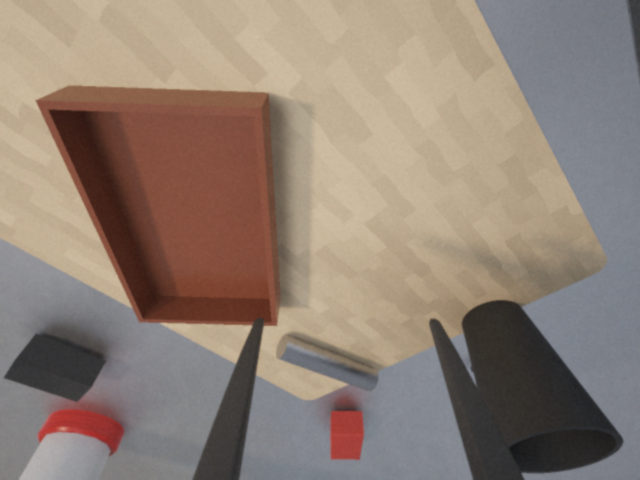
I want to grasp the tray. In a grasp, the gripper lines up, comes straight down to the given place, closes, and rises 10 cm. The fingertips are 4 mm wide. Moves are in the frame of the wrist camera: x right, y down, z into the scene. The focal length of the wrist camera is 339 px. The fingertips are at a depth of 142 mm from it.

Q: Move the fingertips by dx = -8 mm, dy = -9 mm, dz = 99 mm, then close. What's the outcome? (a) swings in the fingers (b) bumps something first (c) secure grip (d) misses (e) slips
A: b
